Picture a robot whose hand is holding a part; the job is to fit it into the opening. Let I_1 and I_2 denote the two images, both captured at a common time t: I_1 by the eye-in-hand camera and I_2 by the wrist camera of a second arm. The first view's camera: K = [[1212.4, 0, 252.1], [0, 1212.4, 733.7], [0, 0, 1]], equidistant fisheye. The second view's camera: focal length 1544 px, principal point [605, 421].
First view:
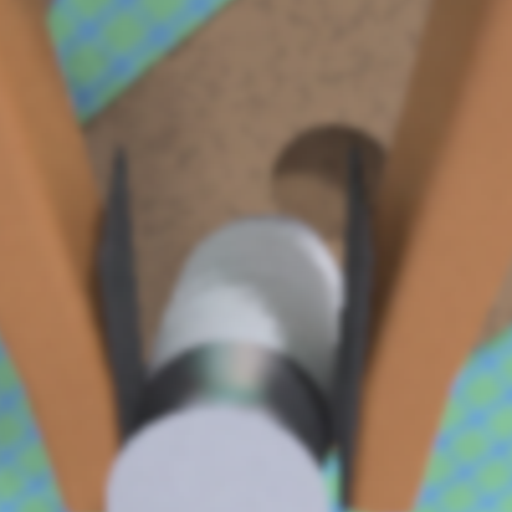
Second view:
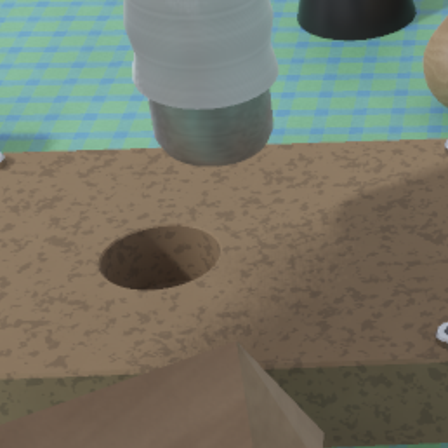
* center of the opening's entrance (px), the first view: [333, 184]
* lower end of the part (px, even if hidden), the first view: [266, 271]
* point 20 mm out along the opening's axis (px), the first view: [341, 215]
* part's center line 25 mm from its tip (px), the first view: [254, 328]
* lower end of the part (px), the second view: [215, 138]
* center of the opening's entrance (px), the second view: [160, 255]
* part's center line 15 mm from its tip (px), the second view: [204, 58]
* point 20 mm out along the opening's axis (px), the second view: [138, 156]
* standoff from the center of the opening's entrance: 24 mm
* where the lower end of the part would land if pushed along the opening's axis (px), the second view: [237, 256]
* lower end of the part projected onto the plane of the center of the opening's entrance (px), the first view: [265, 228]
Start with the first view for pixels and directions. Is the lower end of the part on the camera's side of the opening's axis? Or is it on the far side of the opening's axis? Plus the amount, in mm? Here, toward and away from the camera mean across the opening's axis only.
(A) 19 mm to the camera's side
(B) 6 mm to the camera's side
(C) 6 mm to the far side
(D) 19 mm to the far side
C
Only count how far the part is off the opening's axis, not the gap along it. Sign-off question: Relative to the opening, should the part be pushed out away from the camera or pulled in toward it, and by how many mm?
In toward the camera, 6 mm
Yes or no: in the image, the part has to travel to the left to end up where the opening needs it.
No
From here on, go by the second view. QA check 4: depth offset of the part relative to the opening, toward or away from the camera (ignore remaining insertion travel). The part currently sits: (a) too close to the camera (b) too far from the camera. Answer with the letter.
a
